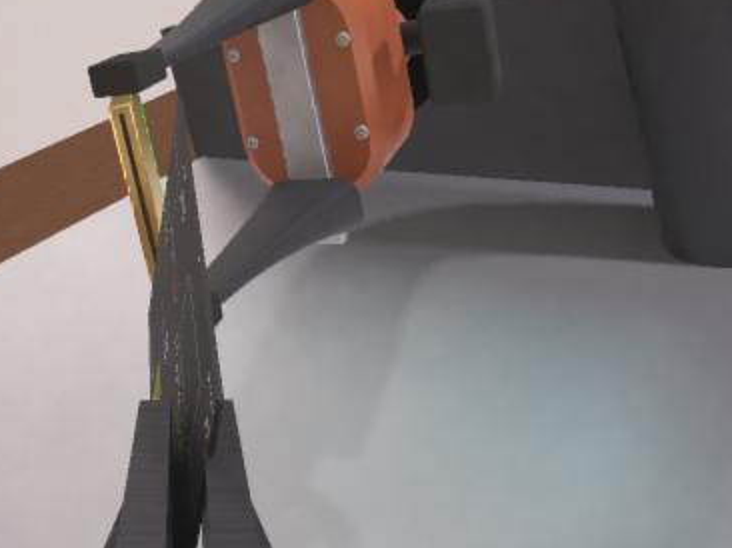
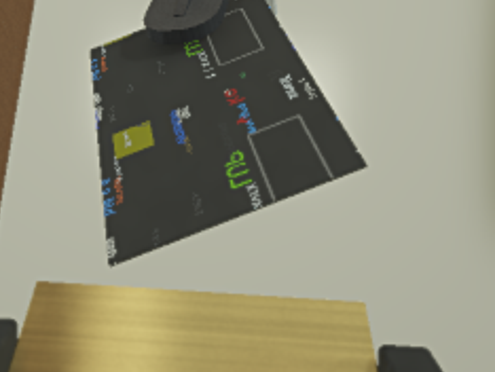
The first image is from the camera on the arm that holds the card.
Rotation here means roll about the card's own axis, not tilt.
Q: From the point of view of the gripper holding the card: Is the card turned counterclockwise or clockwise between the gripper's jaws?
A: Clockwise
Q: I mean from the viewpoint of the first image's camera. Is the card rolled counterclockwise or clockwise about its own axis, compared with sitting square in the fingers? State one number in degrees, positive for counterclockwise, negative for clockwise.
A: -8
